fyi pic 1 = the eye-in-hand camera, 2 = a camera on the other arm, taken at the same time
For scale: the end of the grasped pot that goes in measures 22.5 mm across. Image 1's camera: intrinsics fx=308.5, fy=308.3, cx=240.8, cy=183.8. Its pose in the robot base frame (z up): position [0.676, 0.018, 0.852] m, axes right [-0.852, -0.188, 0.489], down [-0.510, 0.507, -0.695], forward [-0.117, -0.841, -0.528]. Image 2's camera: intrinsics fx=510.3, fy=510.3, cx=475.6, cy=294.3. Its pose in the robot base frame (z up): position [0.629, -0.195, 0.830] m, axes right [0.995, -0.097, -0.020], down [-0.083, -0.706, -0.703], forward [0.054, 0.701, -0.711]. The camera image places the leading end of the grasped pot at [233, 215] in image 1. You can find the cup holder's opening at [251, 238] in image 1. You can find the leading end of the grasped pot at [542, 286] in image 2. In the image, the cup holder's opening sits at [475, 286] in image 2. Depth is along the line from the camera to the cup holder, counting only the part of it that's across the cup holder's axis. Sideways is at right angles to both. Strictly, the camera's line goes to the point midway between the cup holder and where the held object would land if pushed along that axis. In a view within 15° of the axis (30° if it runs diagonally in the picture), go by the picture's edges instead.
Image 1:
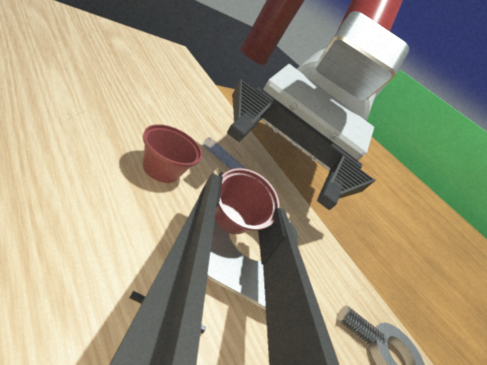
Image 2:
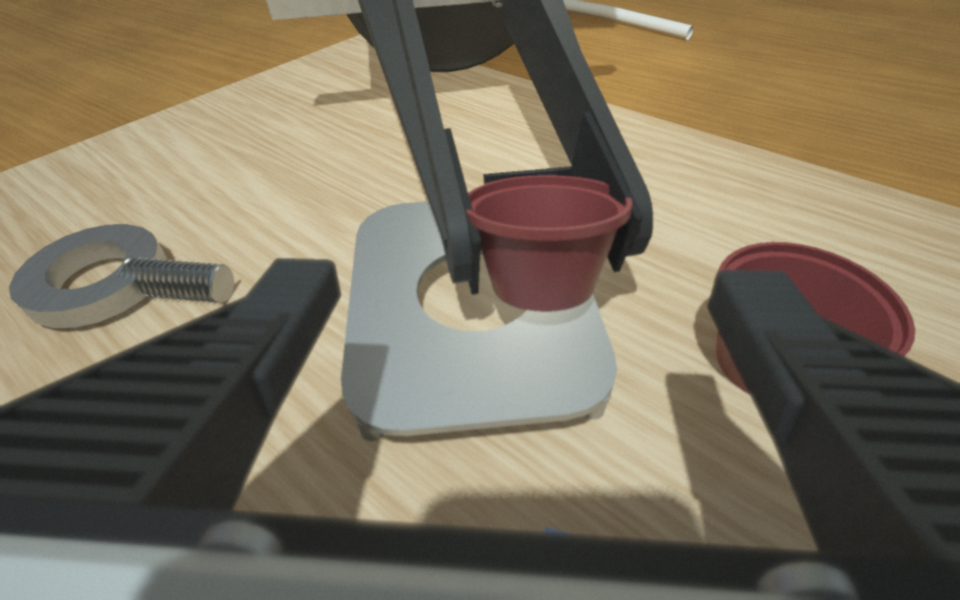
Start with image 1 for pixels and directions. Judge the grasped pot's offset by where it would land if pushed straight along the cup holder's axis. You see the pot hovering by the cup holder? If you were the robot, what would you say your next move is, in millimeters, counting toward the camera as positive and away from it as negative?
+1.5 mm
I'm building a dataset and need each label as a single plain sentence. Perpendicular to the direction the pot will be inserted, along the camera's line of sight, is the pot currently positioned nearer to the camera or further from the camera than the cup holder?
It is positioned further from the camera.
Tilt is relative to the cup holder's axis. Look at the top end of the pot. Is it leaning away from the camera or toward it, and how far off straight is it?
Toward the camera, 16.1 degrees
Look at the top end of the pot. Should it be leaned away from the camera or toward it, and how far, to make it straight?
Away from the camera, 16.1 degrees
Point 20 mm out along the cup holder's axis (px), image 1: [271, 215]
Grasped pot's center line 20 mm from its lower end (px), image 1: [248, 197]
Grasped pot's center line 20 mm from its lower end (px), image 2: [545, 201]
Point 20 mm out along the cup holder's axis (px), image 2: [473, 217]
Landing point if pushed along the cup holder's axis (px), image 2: [541, 296]
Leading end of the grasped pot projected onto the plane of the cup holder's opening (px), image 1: [230, 219]
